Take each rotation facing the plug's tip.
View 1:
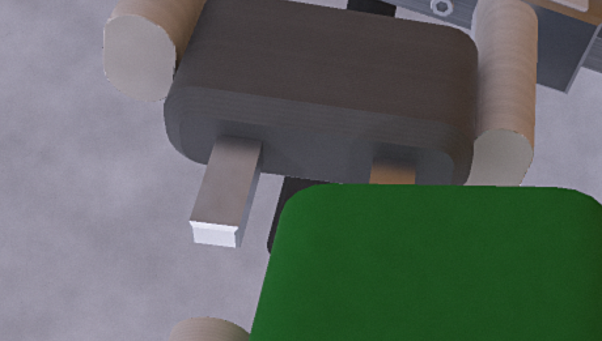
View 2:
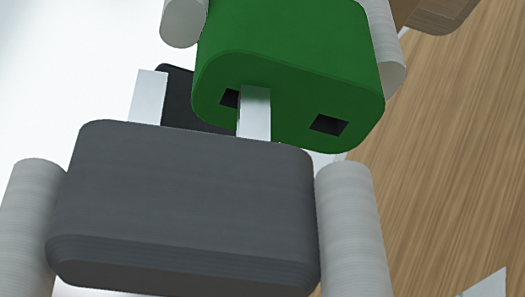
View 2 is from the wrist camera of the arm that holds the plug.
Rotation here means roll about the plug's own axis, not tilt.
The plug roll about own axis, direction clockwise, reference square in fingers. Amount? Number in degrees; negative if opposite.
-10
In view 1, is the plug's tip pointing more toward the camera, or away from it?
toward
